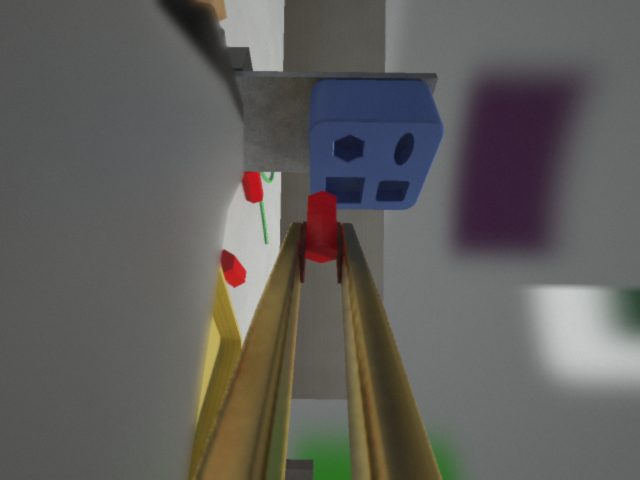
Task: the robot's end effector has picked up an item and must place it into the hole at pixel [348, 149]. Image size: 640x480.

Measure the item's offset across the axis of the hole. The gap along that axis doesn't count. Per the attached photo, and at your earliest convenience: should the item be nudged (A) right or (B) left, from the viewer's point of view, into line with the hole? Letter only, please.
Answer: A
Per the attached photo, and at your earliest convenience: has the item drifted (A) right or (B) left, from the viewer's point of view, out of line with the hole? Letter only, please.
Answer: B
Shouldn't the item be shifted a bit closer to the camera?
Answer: Yes
